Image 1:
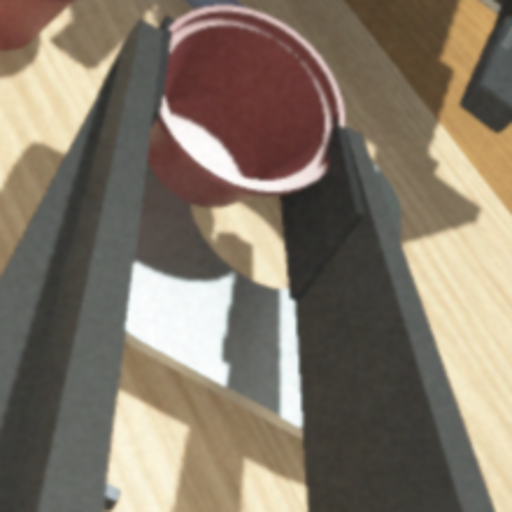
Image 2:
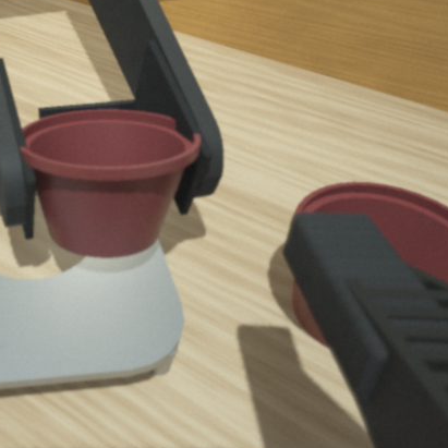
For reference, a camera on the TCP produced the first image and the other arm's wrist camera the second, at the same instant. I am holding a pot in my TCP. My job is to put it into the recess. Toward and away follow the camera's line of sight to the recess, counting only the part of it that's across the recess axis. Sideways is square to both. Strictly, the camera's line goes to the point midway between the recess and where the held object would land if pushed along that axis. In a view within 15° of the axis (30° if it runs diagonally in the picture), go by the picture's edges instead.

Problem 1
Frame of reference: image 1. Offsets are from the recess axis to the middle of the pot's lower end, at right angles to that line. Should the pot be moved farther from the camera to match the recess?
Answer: No

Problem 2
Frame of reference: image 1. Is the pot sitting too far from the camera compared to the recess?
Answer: Yes

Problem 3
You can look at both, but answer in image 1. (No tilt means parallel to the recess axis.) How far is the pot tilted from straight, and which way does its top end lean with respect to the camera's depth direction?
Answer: 16.1 degrees, top end toward the camera

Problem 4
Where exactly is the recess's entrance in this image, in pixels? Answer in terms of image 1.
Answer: [259, 221]

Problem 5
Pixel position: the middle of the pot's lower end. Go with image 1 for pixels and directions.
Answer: [203, 150]

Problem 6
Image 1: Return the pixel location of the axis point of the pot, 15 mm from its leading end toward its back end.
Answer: [238, 109]

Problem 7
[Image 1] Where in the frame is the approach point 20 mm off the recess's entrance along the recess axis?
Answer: [320, 148]

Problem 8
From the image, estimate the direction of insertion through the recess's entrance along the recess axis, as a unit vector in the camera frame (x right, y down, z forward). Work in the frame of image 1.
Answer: [-0.49, 0.69, 0.53]

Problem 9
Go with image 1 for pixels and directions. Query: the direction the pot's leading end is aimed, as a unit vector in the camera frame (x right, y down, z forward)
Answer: [-0.41, 0.53, 0.75]

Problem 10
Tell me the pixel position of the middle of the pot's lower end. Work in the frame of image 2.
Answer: [103, 230]

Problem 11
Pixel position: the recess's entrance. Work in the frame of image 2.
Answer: [30, 230]

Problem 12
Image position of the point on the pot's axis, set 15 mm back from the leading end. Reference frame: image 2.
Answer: [105, 162]

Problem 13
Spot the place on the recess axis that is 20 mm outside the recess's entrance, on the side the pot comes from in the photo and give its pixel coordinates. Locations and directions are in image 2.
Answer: [28, 155]

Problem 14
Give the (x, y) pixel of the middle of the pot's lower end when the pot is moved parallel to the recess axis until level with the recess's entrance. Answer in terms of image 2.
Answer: [102, 241]

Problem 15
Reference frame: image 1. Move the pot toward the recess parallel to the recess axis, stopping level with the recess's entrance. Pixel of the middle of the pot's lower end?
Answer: [194, 161]

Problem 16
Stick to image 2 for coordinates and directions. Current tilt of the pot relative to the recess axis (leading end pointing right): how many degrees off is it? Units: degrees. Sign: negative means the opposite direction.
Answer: 2.2
